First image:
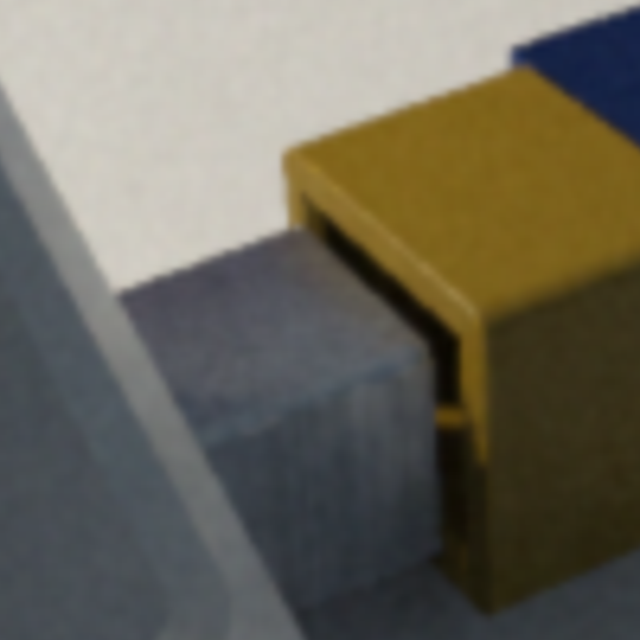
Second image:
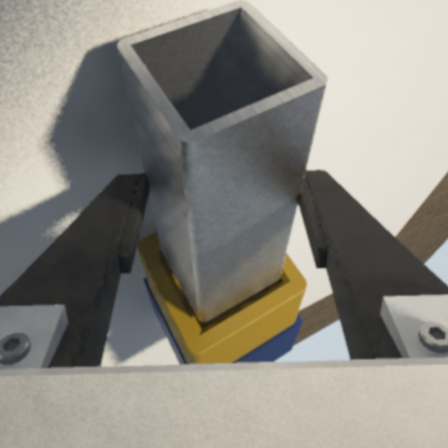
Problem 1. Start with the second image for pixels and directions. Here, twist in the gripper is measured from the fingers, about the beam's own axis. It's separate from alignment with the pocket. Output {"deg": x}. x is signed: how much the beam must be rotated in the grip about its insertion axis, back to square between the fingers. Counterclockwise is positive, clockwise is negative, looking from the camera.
{"deg": -29}
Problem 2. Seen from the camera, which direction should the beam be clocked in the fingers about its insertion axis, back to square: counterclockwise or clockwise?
clockwise
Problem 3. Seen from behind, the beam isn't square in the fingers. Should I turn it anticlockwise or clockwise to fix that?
clockwise
